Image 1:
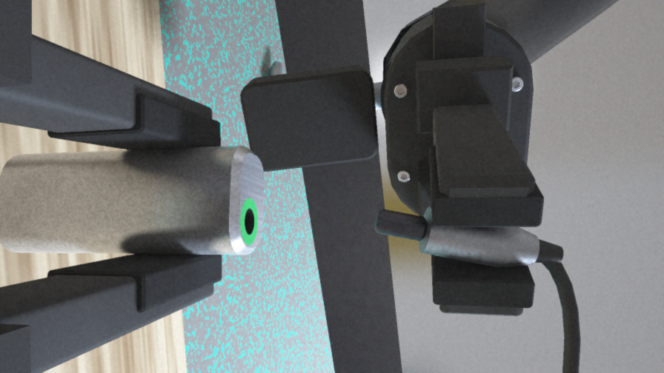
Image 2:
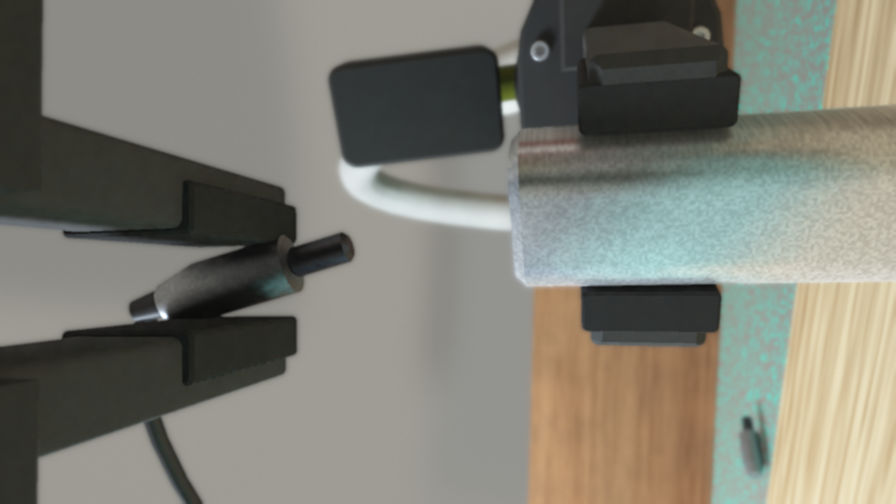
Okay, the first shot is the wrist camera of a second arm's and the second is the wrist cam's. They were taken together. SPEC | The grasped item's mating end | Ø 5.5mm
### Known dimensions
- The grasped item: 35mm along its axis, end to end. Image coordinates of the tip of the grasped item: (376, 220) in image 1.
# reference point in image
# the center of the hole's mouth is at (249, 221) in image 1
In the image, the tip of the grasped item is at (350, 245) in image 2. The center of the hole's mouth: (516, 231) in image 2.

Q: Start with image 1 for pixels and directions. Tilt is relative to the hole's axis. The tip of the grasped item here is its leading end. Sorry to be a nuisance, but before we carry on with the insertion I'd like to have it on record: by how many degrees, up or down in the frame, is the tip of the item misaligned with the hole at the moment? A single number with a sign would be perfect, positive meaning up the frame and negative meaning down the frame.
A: +11°
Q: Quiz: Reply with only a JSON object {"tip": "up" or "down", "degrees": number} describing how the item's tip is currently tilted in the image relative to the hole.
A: {"tip": "up", "degrees": 11}
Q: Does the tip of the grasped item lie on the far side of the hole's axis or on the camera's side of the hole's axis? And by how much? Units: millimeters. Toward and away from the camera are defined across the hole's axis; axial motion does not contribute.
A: 3.8 mm to the far side
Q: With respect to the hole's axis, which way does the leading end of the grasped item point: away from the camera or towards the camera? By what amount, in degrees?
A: 12° towards
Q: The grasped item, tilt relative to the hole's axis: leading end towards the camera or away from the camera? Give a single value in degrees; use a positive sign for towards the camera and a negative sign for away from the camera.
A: 12
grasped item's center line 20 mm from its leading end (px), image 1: (465, 237)
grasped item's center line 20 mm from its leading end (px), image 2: (243, 278)
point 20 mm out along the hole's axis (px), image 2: (401, 235)
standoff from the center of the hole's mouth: 28.1 mm
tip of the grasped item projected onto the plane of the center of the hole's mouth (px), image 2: (515, 240)
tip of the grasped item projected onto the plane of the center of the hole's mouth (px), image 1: (255, 220)
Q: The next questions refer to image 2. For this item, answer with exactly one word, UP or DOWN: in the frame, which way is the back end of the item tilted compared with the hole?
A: DOWN
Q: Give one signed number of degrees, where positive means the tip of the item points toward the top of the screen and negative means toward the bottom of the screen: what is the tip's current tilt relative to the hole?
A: 15
